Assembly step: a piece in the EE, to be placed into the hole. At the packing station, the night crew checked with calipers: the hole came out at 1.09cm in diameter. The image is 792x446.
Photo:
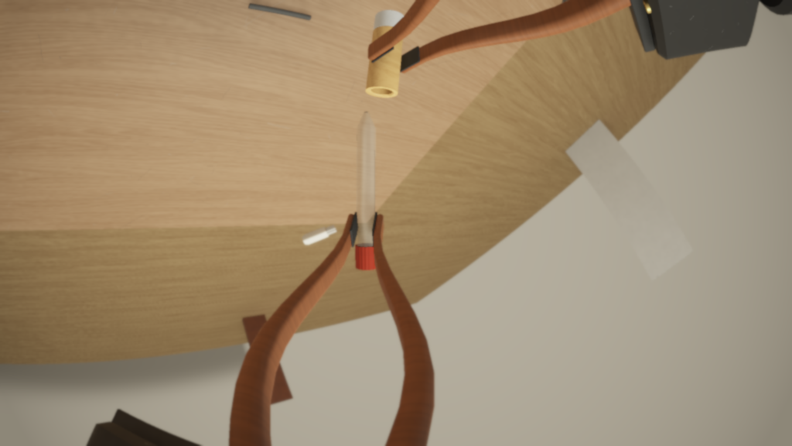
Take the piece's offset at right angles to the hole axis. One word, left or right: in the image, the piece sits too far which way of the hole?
left
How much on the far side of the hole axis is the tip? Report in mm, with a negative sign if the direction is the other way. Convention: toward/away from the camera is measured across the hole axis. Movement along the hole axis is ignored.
-2
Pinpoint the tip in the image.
(366, 112)
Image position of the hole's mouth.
(381, 92)
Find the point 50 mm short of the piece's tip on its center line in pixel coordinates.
(366, 215)
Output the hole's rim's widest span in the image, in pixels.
22 px
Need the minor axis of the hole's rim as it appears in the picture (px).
7 px
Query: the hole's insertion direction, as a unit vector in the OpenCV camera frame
[0.09, -0.99, -0.06]
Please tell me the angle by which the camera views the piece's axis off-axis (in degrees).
76°
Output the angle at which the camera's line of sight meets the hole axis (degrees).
71°
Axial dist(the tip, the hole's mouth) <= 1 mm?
No
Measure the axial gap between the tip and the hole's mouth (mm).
12 mm
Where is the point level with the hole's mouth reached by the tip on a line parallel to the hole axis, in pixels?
(368, 89)
